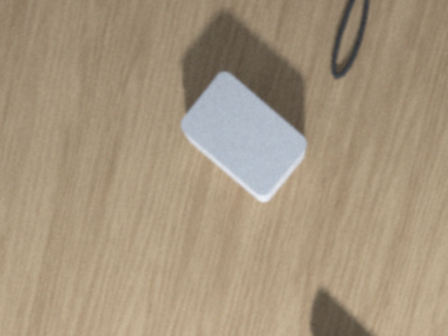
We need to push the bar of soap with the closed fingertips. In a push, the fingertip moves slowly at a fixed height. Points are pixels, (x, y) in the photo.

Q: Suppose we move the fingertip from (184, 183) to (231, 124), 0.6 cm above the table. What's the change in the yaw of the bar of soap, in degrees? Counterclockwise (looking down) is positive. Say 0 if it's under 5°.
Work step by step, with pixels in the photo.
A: In the photo, it goes mostly up.
The center of mass is at (245, 139).
The push's line passes left of the center of mass.
Pushing up, left of the center of mass, turns it clockwise.
Answer: -39
